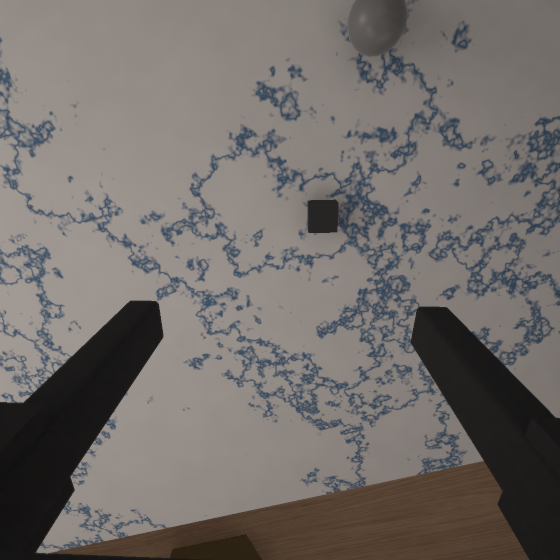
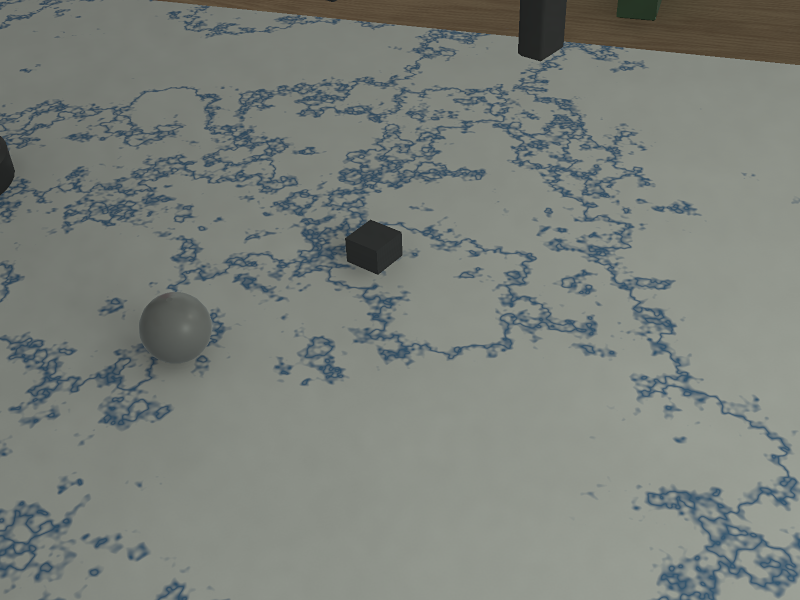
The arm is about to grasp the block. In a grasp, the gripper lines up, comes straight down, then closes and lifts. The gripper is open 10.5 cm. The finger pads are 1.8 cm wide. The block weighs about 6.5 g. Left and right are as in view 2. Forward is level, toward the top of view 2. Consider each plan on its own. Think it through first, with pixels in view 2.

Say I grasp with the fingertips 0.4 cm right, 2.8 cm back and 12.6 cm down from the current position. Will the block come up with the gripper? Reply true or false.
Open fingertips: (366, 242) and (529, 315)
Their height above the table: 0.7 cm
Way in: a finger hits the block at (369, 221).
Answer: false

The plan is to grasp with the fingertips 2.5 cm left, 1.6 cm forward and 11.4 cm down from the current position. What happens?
Open fingertips: (316, 184) and (466, 245)
Their height above the table: 1.8 cm
Way in: clear.
Between the pads: nothing. They close 0.3 cm short of it.
Answer: The fingers miss it, and close on air.

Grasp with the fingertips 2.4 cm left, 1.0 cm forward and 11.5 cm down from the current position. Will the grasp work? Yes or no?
Open fingertips: (318, 190) and (469, 253)
Their height above the table: 1.8 cm
Way in: clear.
Between the pads: nothing. They close 0.3 cm short of it.
Answer: No
